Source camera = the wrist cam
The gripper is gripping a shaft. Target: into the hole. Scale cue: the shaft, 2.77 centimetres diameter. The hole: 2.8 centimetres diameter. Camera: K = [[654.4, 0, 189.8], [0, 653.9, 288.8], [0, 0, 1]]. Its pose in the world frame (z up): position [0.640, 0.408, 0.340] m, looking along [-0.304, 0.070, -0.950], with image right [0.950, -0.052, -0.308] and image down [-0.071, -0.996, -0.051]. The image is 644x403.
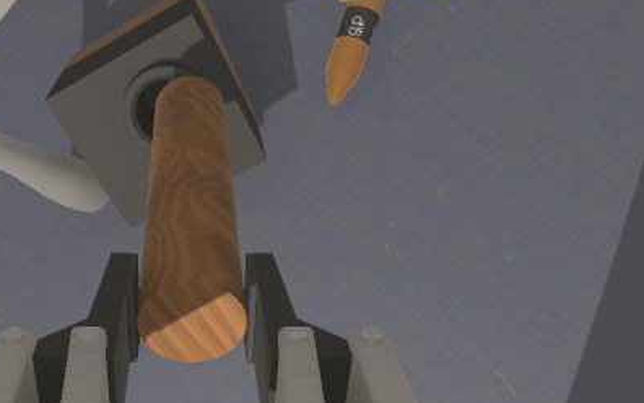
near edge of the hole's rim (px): (168, 80)
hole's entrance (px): (167, 113)
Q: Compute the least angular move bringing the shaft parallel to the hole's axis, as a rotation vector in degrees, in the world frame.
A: [-7, 0, 2]
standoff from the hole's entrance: 20.1 mm
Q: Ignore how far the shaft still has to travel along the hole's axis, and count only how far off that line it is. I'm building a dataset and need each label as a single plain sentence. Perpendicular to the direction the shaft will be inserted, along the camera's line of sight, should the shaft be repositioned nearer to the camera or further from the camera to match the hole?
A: It should be repositioned further from the camera.
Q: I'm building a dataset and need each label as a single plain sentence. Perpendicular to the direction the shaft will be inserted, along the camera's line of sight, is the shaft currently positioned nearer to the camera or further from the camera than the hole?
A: It is positioned nearer to the camera.
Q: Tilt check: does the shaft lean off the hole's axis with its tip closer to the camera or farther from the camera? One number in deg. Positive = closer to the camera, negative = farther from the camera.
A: 7
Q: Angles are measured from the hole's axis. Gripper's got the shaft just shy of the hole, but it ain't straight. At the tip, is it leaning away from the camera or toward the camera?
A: Toward
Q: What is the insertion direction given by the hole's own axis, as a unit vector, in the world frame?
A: [-0.22, 0.60, -0.77]
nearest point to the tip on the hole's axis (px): (166, 128)
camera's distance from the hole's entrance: 29.1 cm
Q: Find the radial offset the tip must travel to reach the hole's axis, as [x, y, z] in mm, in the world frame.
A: [-10.7, -5.6, -1.3]
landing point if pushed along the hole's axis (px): (189, 95)
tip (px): (190, 110)
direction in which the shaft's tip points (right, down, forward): [0.00, -0.65, 0.76]
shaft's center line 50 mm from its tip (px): (190, 174)
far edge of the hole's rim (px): (166, 144)
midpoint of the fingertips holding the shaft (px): (191, 291)
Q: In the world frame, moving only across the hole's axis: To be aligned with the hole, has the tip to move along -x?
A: yes
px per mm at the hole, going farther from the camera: 2.3
